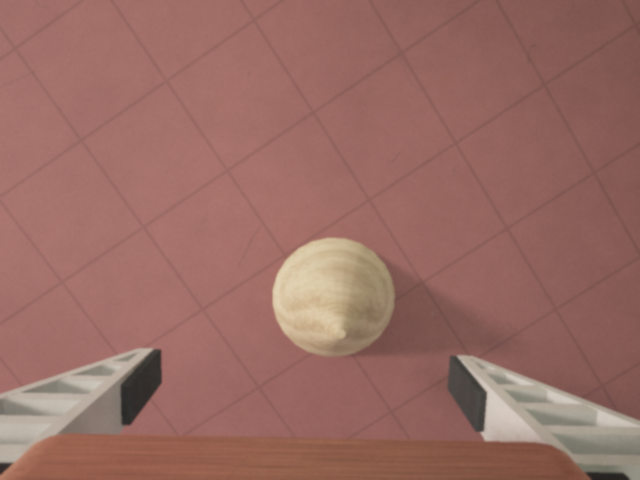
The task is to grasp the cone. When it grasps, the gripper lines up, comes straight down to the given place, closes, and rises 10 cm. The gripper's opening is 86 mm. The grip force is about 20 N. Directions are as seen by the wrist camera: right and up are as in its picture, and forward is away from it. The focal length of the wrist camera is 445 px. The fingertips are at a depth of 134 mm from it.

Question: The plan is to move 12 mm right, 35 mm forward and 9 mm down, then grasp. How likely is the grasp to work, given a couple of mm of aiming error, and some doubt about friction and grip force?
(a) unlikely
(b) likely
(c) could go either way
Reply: a

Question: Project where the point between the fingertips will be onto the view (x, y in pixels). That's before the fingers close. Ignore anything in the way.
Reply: (339, 364)

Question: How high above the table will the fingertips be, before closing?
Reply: 28 mm

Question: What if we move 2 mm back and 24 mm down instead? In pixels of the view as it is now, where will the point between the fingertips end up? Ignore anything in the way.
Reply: (306, 451)

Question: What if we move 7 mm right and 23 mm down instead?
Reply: (328, 445)

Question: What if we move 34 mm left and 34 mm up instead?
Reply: (193, 257)
